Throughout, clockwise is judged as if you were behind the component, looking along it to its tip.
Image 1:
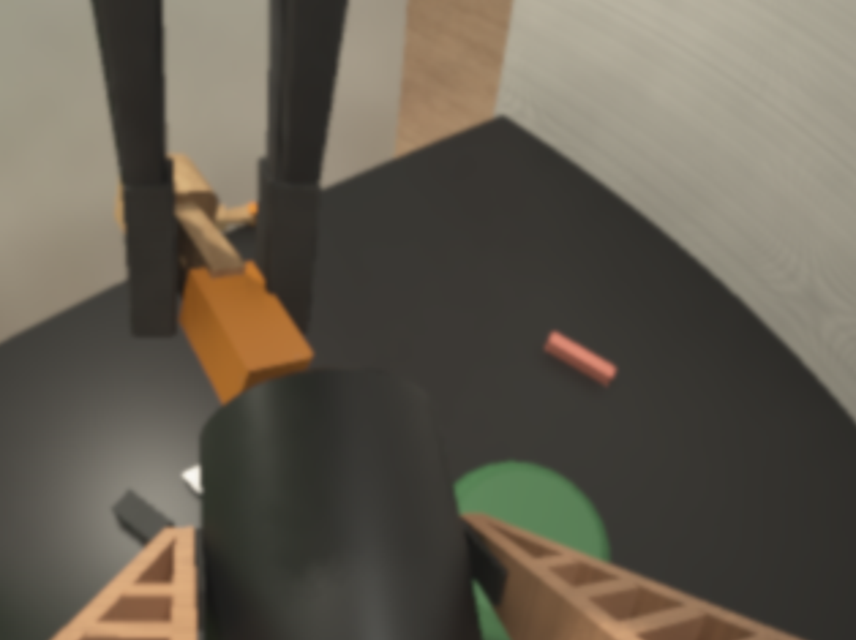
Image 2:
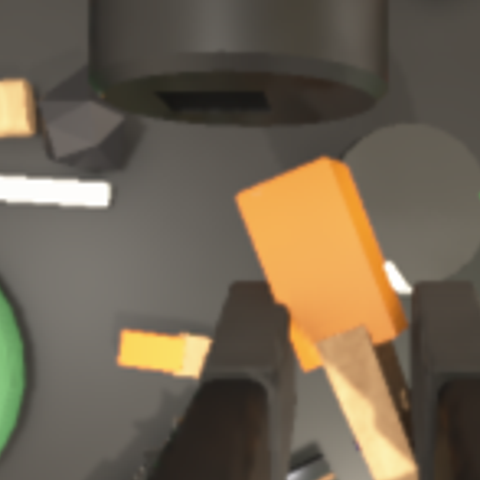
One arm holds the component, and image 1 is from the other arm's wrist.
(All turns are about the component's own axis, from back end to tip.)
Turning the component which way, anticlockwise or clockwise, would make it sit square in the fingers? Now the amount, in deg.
Clockwise, 11°
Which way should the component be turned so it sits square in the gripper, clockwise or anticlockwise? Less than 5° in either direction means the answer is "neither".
Clockwise
